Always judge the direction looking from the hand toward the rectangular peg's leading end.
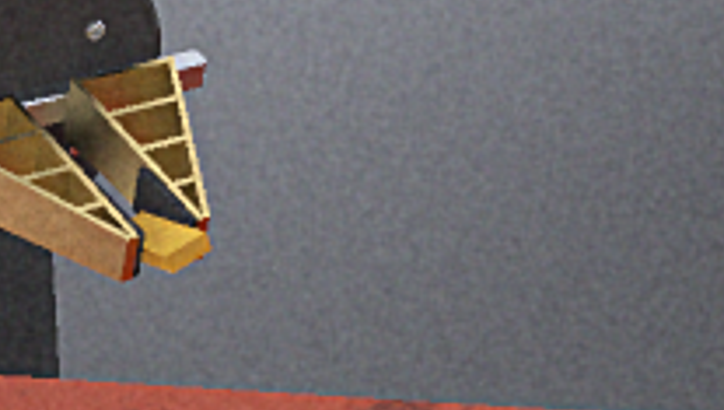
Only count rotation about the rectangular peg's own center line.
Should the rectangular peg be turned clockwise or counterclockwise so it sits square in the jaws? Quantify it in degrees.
counterclockwise, 15 degrees
